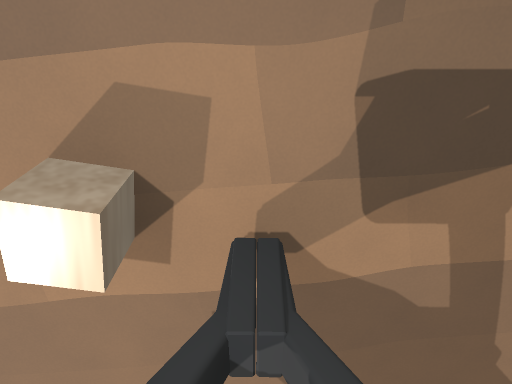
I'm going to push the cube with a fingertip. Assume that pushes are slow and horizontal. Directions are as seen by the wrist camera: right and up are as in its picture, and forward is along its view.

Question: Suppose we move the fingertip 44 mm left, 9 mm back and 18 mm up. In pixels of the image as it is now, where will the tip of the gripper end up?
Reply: (91, 197)

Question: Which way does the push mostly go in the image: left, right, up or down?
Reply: left

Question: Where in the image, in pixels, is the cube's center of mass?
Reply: (74, 222)

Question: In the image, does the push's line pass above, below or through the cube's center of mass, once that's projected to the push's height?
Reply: Above it

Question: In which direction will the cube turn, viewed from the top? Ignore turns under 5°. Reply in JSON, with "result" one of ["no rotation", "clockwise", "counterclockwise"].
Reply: {"result": "counterclockwise"}
